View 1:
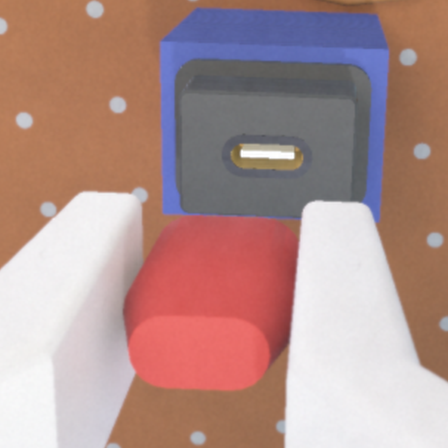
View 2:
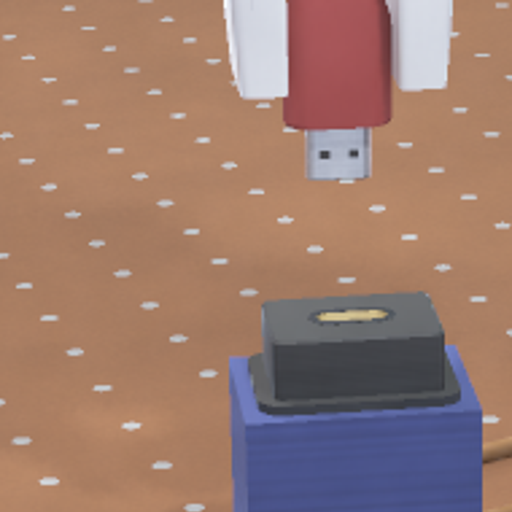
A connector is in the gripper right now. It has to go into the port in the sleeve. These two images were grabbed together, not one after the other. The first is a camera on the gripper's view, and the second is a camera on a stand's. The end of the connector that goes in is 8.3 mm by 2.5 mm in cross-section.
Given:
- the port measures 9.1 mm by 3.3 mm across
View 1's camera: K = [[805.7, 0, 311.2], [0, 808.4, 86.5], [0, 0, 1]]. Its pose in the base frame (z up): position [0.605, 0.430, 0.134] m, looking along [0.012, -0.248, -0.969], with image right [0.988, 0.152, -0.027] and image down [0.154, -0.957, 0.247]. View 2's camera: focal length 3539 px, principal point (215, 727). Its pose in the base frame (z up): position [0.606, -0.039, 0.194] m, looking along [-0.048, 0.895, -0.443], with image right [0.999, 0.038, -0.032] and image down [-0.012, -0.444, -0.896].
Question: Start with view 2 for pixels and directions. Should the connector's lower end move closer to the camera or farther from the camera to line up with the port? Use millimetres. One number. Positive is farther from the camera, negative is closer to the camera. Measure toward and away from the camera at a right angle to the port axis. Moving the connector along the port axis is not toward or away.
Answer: 1.2
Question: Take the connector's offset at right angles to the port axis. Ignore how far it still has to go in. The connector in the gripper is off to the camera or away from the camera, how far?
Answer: To the camera, 1.2 mm.
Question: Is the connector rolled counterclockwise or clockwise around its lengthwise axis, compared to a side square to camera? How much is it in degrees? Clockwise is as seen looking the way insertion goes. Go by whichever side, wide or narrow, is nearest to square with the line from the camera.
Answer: Counterclockwise, 6.3°
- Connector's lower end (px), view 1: (237, 227)
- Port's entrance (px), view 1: (267, 156)
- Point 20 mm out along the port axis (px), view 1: (251, 222)
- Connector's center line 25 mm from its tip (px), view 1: (200, 347)
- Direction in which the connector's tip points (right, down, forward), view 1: [0.01, -0.18, 0.98]
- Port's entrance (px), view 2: (351, 315)
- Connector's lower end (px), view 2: (338, 178)
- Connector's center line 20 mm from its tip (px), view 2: (336, 19)
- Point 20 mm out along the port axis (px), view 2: (349, 166)
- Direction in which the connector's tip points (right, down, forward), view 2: [0.03, 0.93, 0.38]
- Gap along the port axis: 18.9 mm
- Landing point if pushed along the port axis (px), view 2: (340, 319)
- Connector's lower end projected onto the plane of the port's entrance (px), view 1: (254, 164)
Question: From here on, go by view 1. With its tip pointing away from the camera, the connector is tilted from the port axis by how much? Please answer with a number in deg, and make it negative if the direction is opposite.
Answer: 4.2
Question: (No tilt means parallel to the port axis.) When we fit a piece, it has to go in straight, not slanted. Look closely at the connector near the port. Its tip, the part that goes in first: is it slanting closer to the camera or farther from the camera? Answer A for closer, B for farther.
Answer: B
